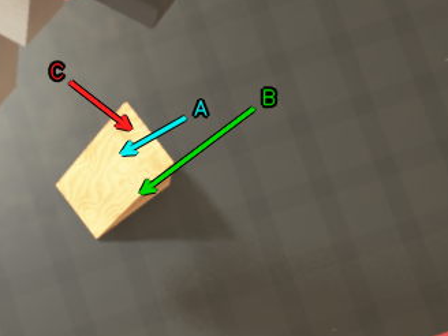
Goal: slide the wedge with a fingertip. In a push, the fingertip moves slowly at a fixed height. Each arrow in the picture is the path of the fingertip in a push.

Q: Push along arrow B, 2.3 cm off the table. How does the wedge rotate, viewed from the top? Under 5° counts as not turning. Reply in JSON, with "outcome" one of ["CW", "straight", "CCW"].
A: {"outcome": "CW"}
